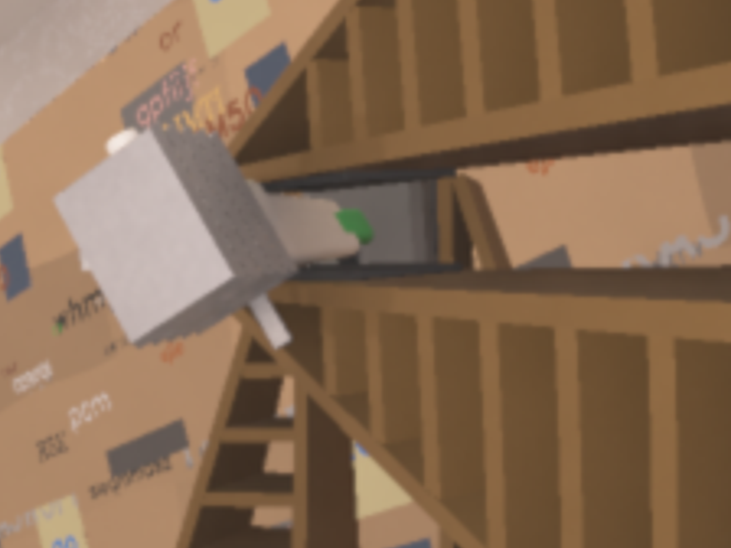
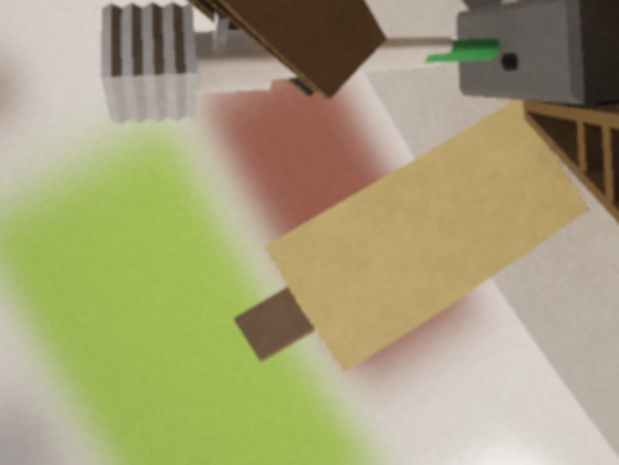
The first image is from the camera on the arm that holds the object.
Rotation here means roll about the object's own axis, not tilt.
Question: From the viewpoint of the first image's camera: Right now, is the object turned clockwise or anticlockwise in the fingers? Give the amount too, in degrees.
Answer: anticlockwise, 28.4 deg
